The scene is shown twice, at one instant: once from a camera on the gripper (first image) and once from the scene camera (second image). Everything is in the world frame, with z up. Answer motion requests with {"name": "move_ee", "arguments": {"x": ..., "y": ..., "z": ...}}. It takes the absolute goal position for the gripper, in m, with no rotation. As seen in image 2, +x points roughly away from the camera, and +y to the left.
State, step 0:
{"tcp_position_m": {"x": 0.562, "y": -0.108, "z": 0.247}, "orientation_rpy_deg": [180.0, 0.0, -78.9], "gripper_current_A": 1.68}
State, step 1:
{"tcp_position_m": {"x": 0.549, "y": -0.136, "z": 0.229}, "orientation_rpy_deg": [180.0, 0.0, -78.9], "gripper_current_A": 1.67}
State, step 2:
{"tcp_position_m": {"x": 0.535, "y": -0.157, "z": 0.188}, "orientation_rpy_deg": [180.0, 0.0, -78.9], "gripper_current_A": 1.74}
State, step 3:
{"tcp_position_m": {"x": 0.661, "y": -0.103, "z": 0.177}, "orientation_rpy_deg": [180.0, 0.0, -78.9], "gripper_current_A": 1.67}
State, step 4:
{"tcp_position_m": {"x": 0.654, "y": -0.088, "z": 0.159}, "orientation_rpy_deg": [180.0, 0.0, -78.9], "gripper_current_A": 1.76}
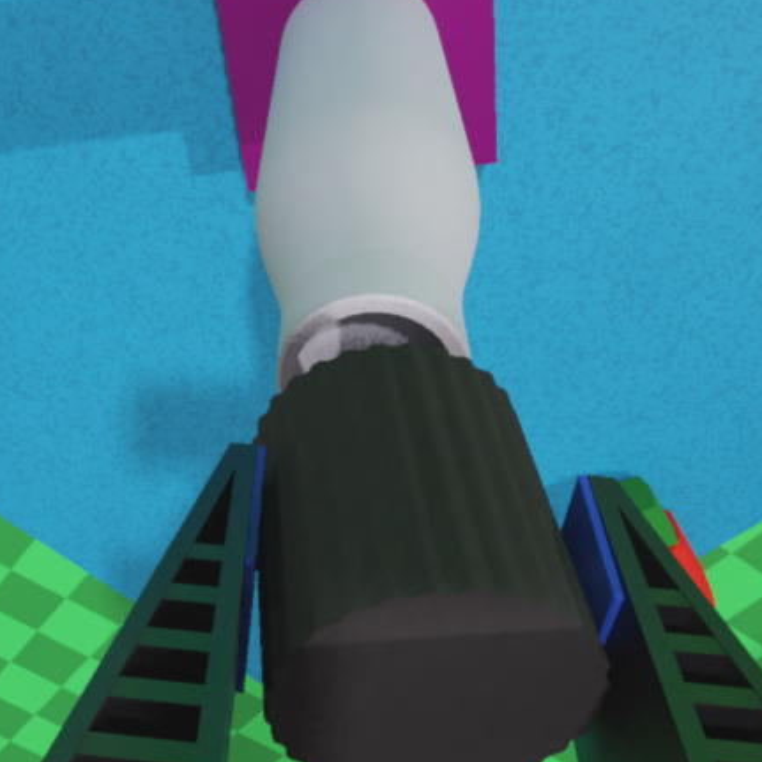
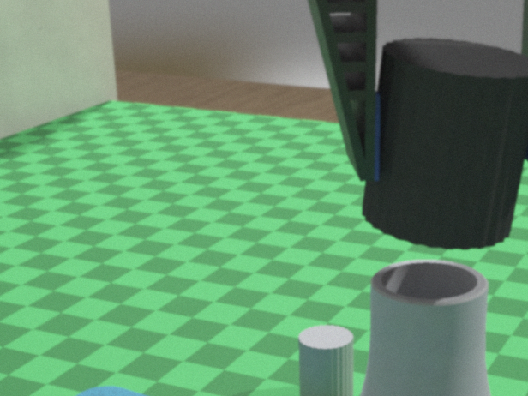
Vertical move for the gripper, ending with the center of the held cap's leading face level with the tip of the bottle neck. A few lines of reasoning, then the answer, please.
Now at {"x": 0.654, "y": -0.088, "z": 0.159}
Move by {"x": 0.000, "y": 0.000, "z": -0.012}
x: 0.654 + 0.000 = 0.654
y: -0.088 + 0.000 = -0.088
z: 0.159 - 0.012 = 0.147
So: {"name": "move_ee", "arguments": {"x": 0.654, "y": -0.088, "z": 0.147}}

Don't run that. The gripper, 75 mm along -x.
{"name": "move_ee", "arguments": {"x": 0.579, "y": -0.088, "z": 0.159}}

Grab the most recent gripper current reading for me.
1.76 A
